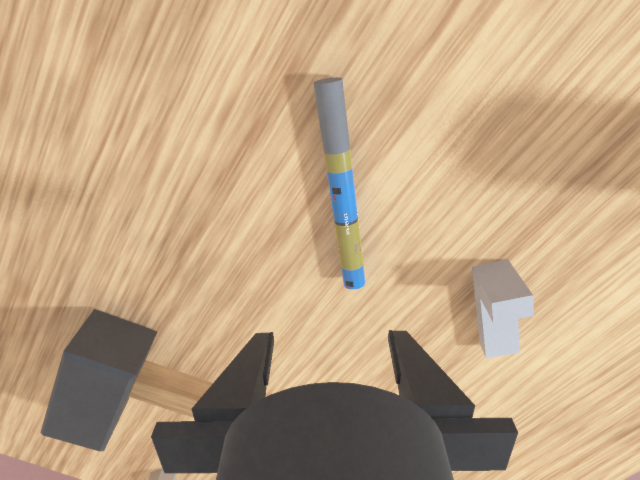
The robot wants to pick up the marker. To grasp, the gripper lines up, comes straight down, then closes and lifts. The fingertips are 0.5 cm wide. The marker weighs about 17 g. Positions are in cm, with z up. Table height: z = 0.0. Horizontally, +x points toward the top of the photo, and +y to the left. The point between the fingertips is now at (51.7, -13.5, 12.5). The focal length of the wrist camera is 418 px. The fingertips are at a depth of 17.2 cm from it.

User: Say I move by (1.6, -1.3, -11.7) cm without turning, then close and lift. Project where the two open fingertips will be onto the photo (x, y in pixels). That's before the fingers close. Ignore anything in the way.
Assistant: (311, 187) and (385, 186)

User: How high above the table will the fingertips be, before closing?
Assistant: 0.8 cm

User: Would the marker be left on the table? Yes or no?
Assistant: No
